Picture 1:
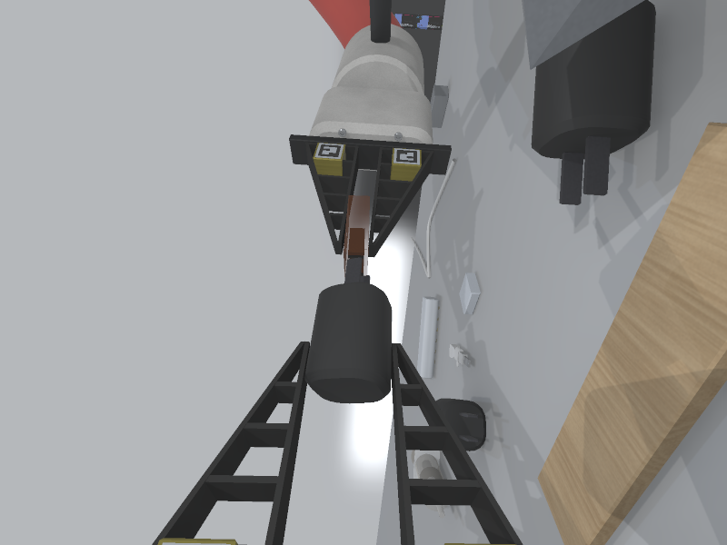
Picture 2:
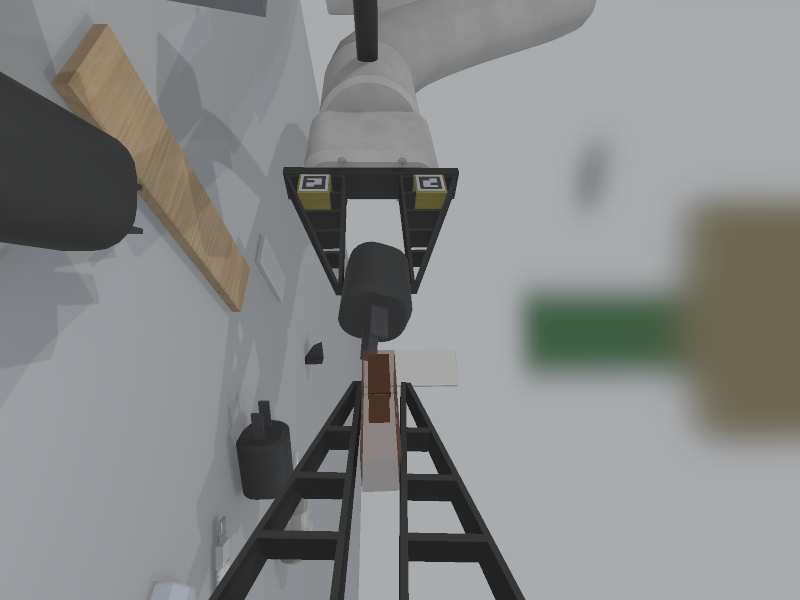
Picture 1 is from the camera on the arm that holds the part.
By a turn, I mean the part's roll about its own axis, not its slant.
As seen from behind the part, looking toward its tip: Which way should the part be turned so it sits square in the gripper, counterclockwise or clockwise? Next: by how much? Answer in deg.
clockwise, 18°
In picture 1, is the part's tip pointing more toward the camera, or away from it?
away
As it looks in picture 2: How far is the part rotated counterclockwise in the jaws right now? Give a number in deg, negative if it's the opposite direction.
-18
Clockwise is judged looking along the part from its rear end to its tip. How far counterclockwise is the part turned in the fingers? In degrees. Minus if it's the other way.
18
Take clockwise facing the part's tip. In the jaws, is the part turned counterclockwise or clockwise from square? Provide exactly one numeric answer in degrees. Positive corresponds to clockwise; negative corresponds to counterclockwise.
18
